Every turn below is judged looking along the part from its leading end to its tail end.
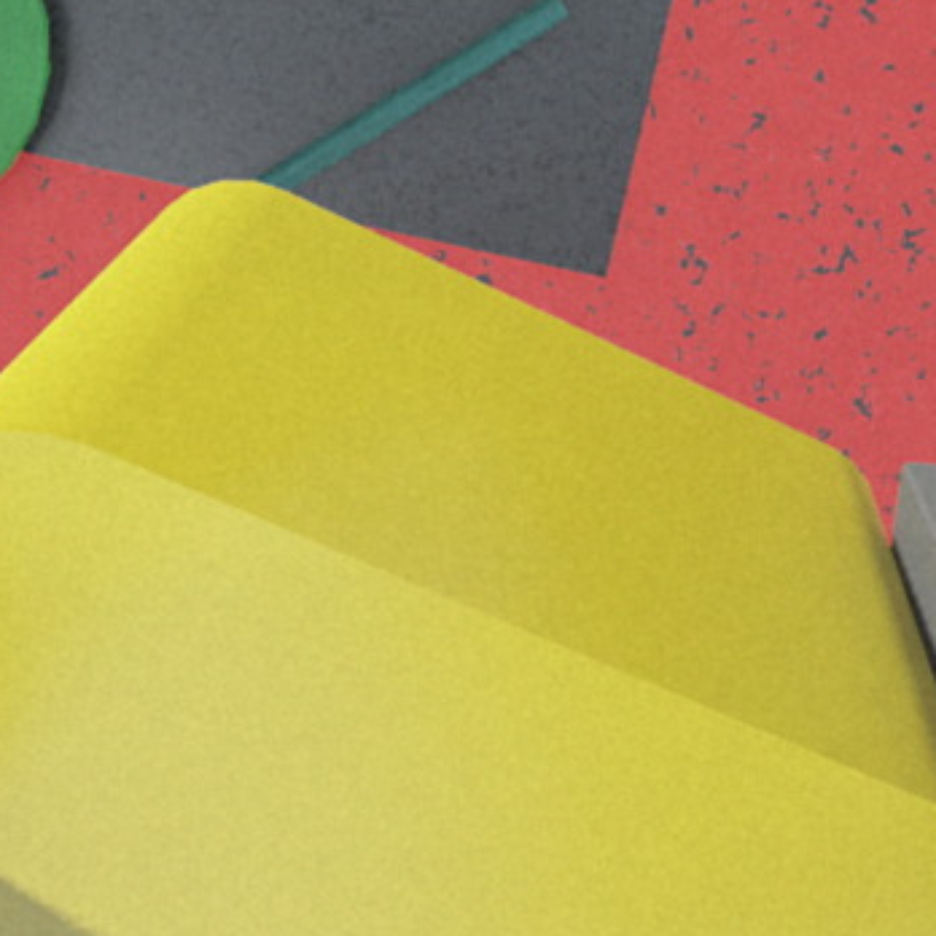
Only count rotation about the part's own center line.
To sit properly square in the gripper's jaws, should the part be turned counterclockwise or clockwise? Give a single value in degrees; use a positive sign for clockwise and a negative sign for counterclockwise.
25
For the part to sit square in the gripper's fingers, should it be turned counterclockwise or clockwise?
Clockwise
